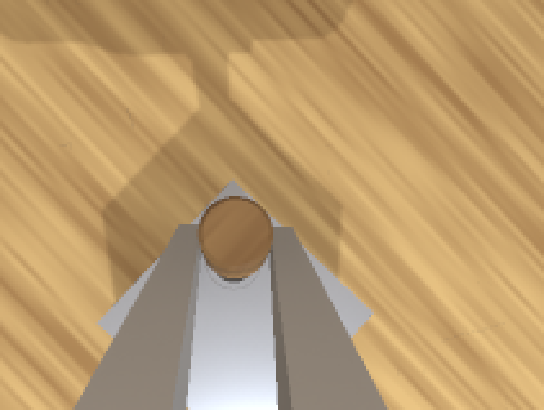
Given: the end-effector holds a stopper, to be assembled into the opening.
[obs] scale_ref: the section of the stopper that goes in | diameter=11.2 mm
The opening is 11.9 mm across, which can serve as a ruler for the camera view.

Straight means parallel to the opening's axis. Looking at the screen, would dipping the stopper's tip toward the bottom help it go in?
No

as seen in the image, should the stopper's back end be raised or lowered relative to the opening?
it should be lowered.

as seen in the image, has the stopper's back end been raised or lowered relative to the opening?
it's been raised.

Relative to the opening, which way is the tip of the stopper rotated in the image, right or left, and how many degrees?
Right, 3.7 degrees

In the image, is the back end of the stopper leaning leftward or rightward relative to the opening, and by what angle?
Leftward, 3.7°

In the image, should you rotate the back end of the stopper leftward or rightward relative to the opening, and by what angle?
Rightward, 3.7°
